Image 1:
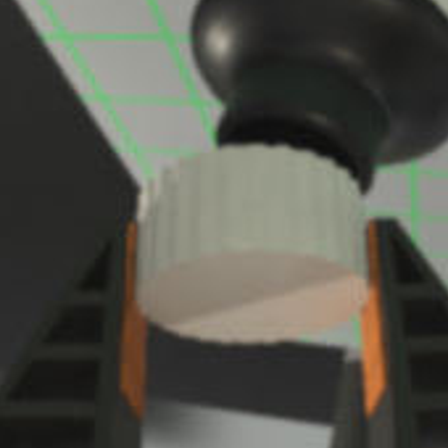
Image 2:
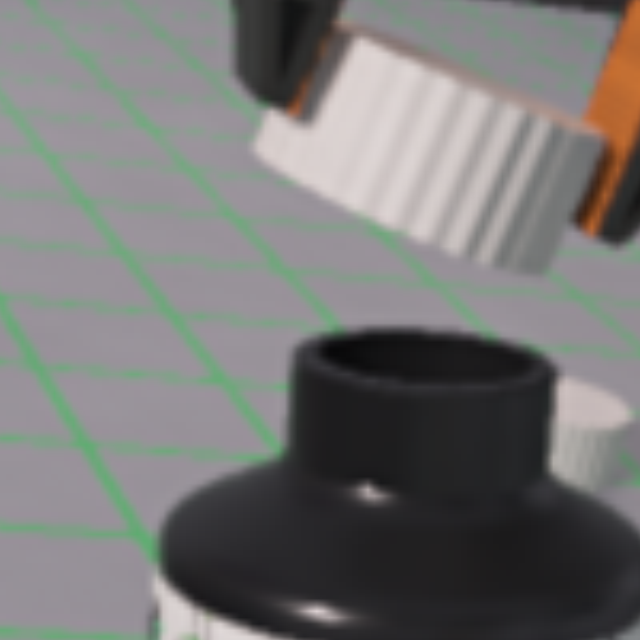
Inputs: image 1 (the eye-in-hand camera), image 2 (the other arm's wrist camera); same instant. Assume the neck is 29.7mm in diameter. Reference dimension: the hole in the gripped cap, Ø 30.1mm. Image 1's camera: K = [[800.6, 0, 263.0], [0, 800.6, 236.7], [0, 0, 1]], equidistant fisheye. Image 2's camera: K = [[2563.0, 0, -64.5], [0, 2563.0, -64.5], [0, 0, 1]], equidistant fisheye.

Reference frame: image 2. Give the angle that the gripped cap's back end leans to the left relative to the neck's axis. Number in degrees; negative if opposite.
-19.8
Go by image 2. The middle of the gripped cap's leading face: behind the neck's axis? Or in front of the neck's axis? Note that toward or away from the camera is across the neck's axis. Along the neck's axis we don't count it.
behind
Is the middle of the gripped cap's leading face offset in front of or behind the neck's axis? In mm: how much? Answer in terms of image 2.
6.1 mm behind
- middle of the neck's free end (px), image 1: (292, 161)
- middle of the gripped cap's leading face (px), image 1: (250, 207)
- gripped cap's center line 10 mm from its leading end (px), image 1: (251, 263)
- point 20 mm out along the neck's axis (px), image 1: (255, 257)
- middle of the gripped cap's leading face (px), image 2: (400, 210)
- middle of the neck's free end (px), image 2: (425, 357)
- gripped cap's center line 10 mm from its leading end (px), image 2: (436, 127)
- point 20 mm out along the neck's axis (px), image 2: (438, 177)
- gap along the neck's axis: 15.1 mm
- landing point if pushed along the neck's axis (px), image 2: (390, 342)
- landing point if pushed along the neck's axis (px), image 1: (279, 135)
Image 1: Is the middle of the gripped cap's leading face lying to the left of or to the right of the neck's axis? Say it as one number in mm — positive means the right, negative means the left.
-3.7
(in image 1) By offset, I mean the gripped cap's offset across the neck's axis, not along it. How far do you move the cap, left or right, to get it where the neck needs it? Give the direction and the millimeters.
3.7 mm right
